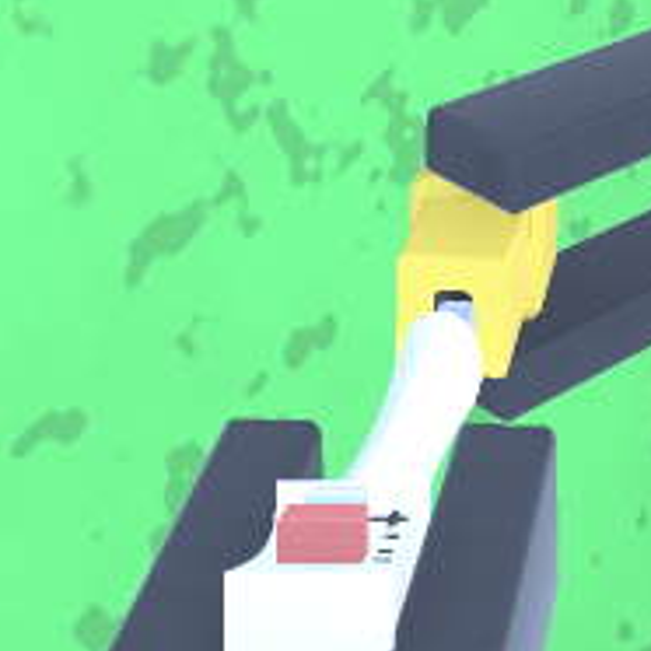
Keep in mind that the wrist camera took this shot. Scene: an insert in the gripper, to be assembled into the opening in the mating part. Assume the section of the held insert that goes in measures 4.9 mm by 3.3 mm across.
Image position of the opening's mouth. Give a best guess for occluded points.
[452, 315]
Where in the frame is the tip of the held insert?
[457, 328]
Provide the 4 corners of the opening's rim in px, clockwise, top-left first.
[434, 289], [472, 291], [471, 342], [433, 339]
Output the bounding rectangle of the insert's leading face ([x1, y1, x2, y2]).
[439, 300, 476, 355]
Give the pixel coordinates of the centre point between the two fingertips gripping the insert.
[395, 497]
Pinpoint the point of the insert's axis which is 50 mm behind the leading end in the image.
[340, 595]
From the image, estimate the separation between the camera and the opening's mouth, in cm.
19.0 cm
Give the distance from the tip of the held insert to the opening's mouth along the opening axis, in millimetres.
6.1 mm
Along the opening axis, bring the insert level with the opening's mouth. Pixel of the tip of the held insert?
[469, 293]
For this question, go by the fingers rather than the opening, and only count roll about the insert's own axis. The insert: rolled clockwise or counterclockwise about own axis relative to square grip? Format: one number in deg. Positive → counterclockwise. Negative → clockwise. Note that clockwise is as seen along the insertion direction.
0
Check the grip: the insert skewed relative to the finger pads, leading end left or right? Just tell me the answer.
left
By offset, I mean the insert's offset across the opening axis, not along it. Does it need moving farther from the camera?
Yes.
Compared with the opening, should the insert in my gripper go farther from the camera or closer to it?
It should go farther from the camera.
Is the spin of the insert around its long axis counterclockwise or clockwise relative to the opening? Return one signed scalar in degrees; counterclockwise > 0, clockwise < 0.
3
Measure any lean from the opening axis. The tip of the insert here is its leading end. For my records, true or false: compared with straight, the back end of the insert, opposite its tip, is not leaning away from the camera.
True
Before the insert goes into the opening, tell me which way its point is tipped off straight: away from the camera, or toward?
Away
